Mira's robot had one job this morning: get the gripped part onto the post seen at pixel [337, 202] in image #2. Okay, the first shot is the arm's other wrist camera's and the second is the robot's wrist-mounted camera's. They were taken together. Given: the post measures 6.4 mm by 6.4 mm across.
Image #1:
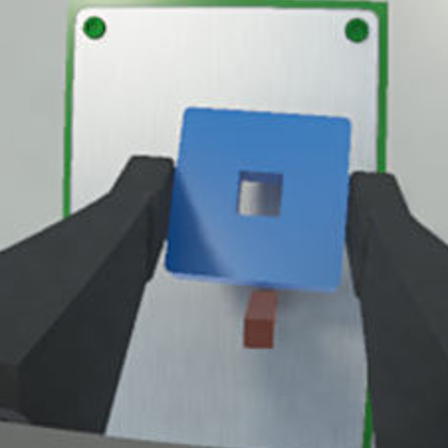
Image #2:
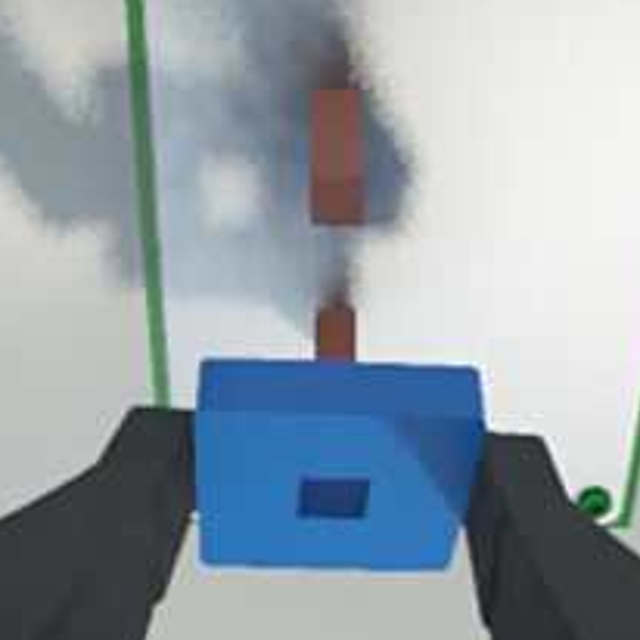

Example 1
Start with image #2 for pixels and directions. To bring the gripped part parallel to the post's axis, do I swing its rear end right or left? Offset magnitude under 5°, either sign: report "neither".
neither

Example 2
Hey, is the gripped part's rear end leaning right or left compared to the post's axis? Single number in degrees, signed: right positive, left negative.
1

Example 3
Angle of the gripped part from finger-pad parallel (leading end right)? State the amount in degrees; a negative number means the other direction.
-4

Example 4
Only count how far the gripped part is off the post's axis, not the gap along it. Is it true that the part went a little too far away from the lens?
Yes

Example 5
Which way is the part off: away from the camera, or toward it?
away

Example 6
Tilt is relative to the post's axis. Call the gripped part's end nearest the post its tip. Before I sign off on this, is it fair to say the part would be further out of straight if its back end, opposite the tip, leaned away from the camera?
Yes

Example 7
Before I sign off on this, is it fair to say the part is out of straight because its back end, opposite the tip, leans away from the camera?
Yes

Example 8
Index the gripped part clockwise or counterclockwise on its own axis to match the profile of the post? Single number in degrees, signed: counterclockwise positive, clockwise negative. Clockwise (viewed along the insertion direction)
3
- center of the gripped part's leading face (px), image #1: (261, 203)
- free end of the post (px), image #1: (258, 334)
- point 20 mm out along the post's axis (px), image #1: (253, 358)
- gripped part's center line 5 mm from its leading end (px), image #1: (260, 197)
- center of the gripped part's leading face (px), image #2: (332, 445)
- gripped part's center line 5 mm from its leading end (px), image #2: (332, 478)
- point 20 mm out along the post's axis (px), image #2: (336, 281)
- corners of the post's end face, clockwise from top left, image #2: (309, 177), (364, 177), (363, 226), (309, 226)
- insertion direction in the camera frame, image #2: [0.05, -0.57, 0.82]
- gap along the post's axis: 9.7 mm
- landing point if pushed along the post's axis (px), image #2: (333, 401)
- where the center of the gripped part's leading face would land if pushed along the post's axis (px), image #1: (263, 200)

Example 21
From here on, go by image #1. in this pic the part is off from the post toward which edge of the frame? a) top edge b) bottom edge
a
